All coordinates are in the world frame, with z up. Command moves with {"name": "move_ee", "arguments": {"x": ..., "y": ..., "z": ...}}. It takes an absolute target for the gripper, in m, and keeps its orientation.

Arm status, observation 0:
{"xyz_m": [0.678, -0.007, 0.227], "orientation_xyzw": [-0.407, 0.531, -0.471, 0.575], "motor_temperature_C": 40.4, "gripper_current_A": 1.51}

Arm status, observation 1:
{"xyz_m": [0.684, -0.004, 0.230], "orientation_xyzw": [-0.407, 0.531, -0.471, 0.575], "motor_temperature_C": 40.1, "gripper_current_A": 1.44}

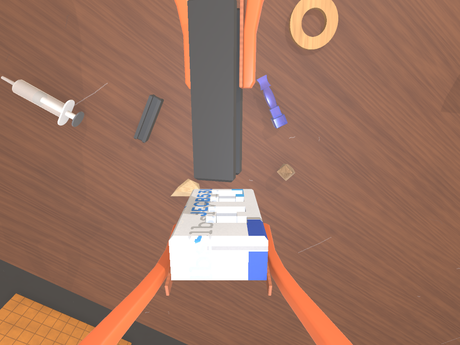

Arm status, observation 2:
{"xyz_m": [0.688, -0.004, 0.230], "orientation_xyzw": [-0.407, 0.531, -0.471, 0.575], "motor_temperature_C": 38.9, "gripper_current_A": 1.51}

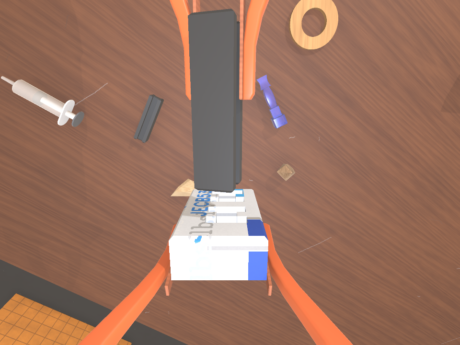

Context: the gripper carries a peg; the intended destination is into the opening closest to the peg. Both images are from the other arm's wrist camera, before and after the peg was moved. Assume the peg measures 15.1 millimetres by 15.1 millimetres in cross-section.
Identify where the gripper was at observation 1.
[0.684, -0.004, 0.230]

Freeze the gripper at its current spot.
{"name": "move_ee", "arguments": {"x": 0.688, "y": -0.004, "z": 0.230}}
